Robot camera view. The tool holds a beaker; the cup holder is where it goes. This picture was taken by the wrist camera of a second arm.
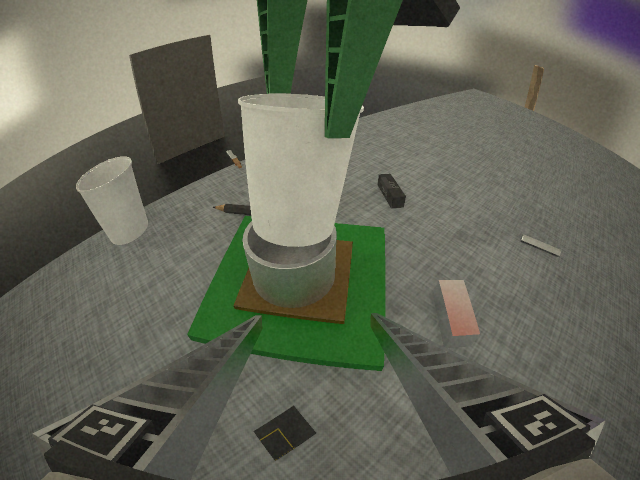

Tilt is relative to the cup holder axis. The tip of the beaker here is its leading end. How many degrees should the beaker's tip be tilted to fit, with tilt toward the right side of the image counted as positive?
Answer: 7.0°
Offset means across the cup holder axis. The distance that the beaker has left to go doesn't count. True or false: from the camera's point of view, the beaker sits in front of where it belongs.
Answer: True
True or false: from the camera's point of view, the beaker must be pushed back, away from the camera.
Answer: True
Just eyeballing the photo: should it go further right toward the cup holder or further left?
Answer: It should go further left.
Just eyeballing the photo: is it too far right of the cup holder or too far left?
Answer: It's too far right.
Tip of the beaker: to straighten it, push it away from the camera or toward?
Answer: Away
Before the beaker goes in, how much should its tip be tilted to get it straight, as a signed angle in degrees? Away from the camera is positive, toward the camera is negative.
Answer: +8.3°
